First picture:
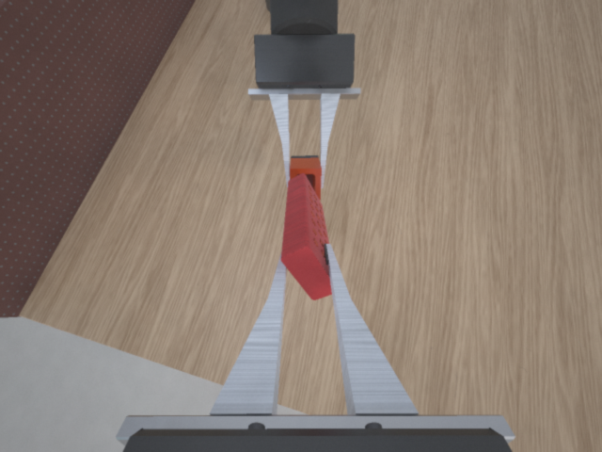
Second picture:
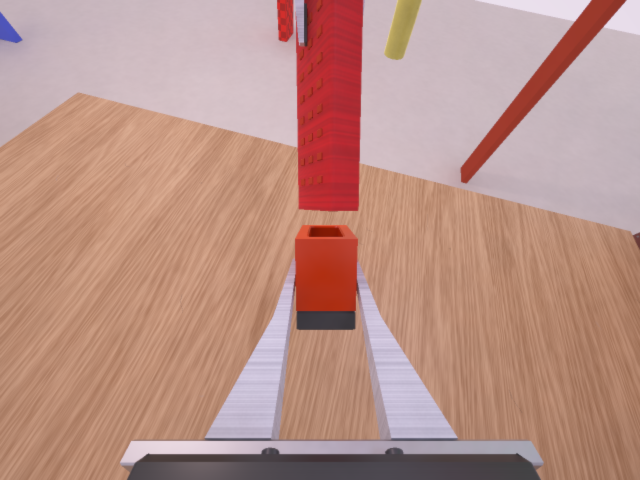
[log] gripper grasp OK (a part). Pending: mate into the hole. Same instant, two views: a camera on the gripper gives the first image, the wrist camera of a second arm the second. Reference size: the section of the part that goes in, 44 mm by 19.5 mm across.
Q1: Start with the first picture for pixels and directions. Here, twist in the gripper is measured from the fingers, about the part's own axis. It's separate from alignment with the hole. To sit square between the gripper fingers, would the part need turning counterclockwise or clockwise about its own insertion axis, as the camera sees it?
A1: Clockwise

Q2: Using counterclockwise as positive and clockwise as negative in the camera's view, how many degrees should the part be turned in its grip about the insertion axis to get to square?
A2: -28°

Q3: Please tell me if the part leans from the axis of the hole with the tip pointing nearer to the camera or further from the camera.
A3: nearer

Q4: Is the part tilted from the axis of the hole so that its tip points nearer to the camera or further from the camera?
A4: nearer

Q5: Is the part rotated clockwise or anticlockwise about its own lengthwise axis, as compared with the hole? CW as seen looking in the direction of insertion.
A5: anticlockwise

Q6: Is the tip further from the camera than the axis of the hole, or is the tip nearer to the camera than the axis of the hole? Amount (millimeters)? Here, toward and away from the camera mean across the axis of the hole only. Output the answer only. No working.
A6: nearer, 5.9 mm

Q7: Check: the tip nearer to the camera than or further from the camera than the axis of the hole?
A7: nearer
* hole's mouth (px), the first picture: [305, 194]
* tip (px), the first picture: [305, 194]
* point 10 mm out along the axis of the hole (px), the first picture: [305, 198]
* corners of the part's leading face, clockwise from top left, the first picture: [286, 181], [303, 172], [323, 206], [307, 214]
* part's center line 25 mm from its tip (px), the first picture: [306, 205]
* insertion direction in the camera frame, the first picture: [-0.01, -0.52, 0.85]
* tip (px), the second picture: [325, 209]
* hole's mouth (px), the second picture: [325, 230]
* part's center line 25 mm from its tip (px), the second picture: [325, 167]
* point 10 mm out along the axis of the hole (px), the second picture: [325, 215]
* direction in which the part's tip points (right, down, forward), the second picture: [0.00, 0.99, 0.15]
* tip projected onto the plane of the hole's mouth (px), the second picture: [325, 232]
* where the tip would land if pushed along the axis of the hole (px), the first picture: [305, 189]
